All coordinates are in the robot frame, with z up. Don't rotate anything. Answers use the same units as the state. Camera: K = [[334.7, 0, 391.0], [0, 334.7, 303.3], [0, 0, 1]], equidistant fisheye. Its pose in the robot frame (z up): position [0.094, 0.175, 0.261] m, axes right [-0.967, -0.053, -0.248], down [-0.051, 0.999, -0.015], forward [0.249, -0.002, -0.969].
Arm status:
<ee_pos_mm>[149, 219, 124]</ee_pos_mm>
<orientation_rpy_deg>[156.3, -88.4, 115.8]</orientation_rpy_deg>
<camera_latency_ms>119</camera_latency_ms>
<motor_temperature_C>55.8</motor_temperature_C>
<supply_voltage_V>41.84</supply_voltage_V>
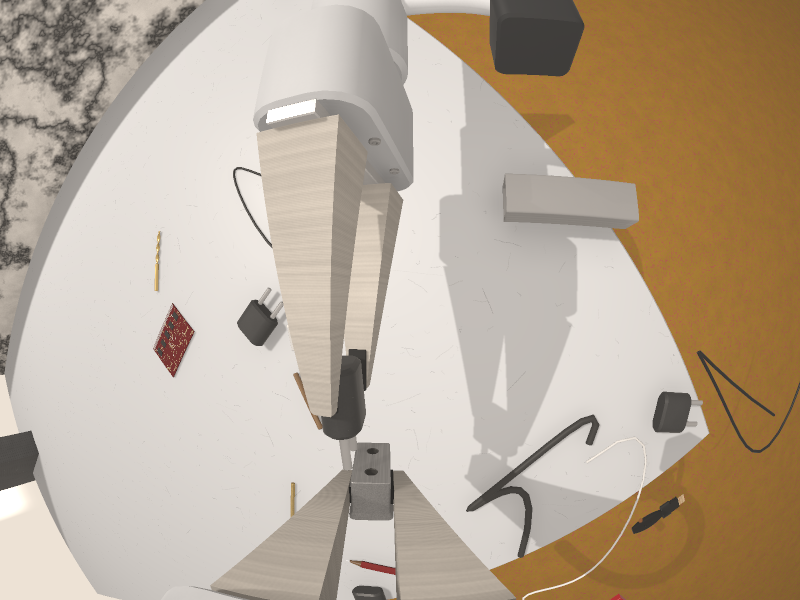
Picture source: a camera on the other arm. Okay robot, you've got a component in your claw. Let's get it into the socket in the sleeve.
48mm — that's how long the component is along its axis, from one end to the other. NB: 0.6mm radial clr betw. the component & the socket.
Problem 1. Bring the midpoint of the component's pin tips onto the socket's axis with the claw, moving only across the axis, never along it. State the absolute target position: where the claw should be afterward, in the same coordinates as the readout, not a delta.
[140, 218, 118]

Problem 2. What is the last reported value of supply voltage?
41.84 V

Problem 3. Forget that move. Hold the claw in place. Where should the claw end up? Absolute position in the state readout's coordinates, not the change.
[149, 219, 124]
